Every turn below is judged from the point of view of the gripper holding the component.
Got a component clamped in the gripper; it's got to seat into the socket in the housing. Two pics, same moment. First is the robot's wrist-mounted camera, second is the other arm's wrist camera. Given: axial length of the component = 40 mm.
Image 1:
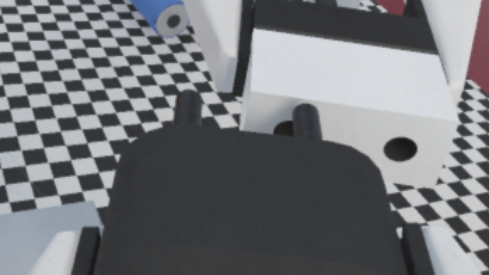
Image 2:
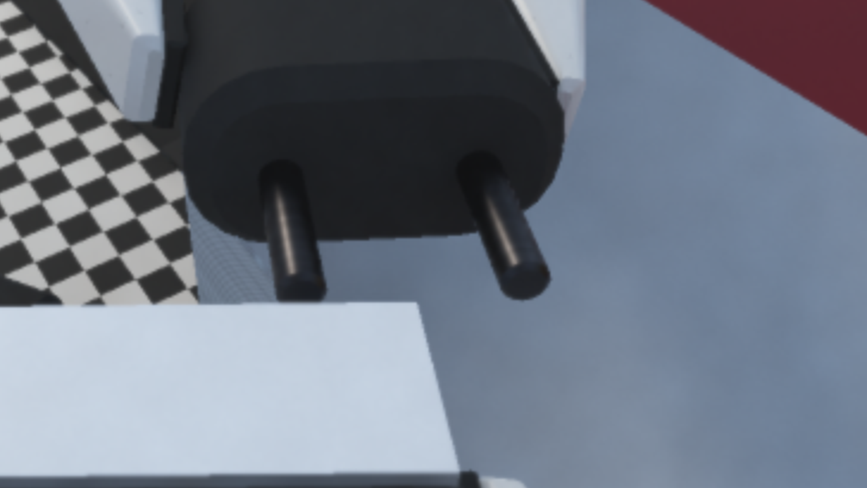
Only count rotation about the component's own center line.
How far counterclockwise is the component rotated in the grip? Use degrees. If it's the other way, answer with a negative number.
-10
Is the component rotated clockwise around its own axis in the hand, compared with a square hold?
Yes
